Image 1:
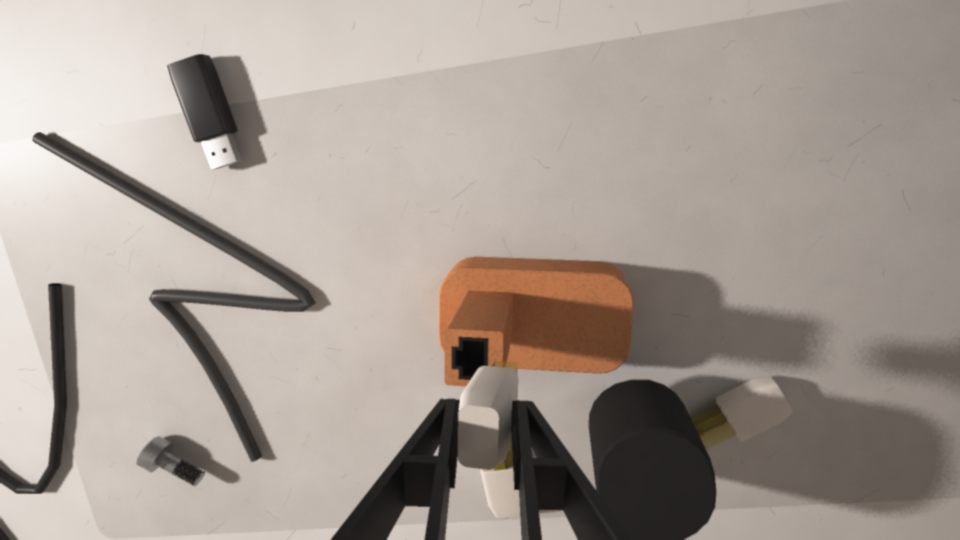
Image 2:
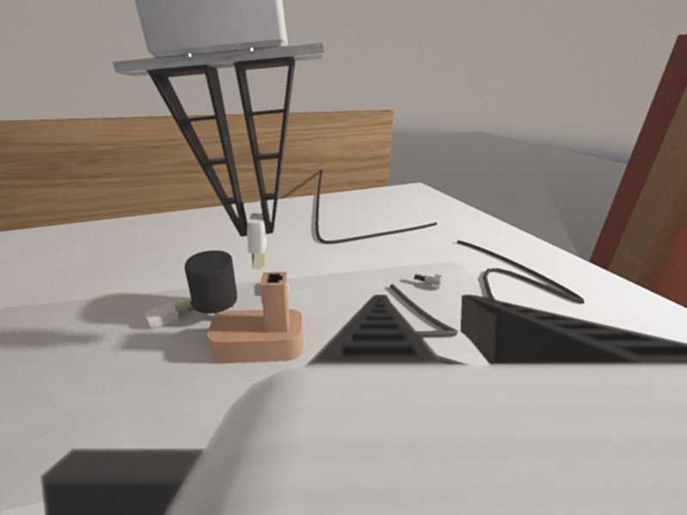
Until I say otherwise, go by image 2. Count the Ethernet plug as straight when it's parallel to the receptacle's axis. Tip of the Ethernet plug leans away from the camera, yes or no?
Yes
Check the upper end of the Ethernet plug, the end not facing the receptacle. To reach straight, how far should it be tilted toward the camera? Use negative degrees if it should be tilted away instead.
-5°
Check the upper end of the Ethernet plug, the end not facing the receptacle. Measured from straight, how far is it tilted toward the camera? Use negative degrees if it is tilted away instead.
5°
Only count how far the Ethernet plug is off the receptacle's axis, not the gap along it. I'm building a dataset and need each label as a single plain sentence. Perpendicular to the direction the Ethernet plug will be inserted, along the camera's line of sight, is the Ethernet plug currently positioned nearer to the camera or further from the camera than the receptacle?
It is positioned further from the camera.
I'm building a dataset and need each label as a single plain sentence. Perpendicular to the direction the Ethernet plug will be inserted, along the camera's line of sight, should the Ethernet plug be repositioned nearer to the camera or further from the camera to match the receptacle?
It should be repositioned nearer to the camera.
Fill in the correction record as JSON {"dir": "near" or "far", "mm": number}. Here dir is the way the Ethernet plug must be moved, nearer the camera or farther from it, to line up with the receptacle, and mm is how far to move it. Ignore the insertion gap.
{"dir": "near", "mm": 3}
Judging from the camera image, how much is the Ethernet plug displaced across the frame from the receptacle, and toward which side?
11 mm toward the left
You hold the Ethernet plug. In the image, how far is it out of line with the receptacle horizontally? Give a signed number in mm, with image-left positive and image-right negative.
+11 mm
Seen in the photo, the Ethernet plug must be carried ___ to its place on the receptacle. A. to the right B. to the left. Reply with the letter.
A
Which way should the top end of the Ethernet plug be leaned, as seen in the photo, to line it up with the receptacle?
Left
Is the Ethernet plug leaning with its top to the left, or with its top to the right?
Top to the right
